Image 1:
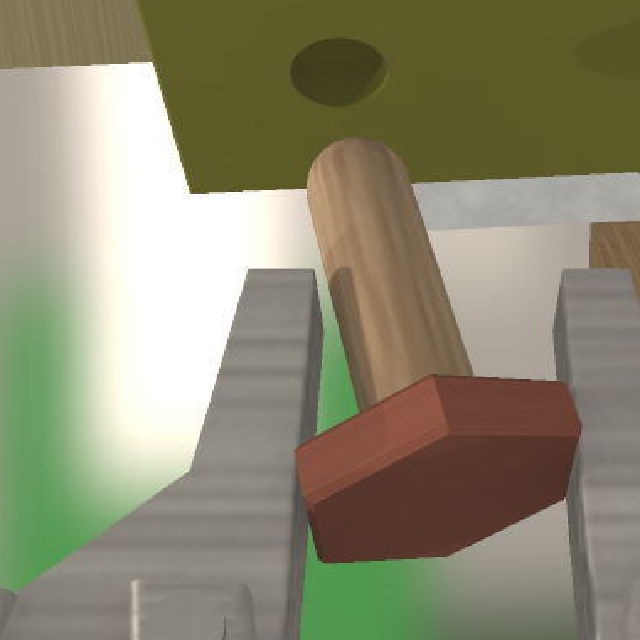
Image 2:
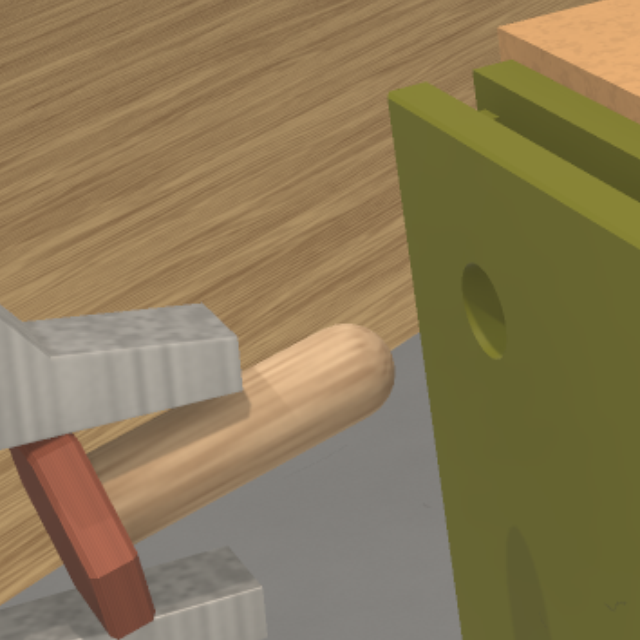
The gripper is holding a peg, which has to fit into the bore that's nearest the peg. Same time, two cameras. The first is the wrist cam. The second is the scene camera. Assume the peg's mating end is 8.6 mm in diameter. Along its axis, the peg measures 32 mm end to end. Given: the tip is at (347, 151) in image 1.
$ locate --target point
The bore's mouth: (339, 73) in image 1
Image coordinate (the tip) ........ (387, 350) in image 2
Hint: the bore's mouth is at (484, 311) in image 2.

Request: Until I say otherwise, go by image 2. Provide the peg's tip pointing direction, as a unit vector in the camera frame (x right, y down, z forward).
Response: [0.83, -0.42, 0.35]
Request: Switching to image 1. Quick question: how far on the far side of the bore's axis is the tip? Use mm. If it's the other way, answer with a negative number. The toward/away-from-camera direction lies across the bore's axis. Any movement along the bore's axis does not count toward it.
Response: 0
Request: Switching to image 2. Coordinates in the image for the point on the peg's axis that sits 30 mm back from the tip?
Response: (76, 517)
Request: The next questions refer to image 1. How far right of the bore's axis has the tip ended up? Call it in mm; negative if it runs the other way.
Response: 1
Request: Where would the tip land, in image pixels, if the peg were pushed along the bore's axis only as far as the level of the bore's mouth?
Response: (346, 70)
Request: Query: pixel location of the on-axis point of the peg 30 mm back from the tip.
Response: (439, 474)
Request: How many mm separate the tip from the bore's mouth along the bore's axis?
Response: 10 mm
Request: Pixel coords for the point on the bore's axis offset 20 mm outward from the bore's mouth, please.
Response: (340, 253)
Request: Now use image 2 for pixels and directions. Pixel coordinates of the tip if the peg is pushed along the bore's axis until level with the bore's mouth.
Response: (486, 319)
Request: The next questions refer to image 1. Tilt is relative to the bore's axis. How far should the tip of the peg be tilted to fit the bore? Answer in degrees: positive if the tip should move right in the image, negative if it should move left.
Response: +11.6°
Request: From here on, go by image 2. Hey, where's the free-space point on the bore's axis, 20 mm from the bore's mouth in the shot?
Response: (276, 375)
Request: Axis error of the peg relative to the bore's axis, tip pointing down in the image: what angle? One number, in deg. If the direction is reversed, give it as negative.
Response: -10.6
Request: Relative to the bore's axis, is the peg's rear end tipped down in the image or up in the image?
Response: down
